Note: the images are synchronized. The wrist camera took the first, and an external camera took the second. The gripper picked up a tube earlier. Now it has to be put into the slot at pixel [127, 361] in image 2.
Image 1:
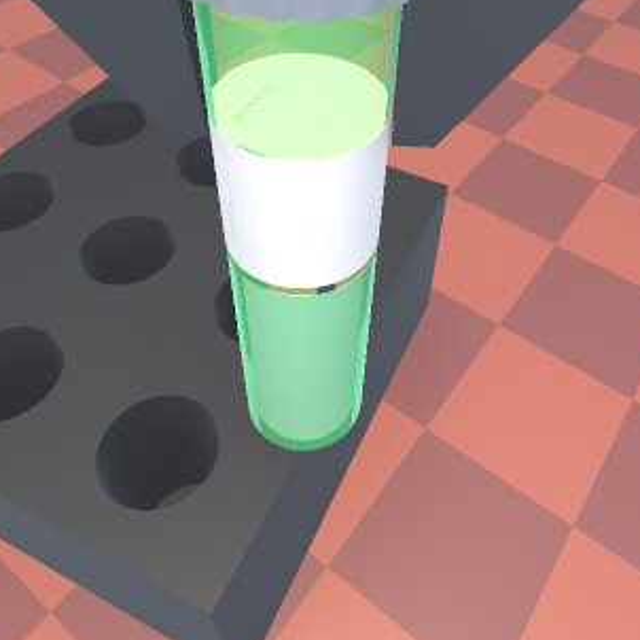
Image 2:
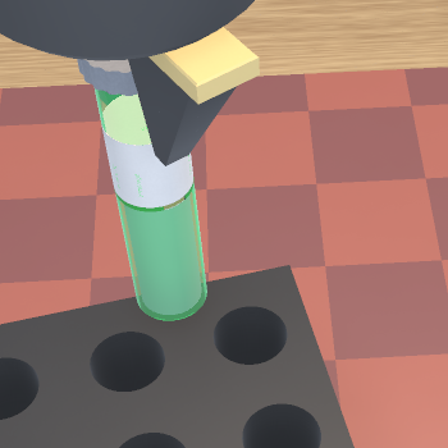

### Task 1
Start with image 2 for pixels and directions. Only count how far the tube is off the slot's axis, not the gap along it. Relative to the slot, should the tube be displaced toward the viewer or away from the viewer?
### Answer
Toward the viewer
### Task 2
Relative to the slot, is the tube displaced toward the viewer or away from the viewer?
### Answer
Away from the viewer
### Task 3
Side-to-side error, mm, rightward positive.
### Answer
18.2 mm
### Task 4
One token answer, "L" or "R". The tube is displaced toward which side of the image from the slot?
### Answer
R
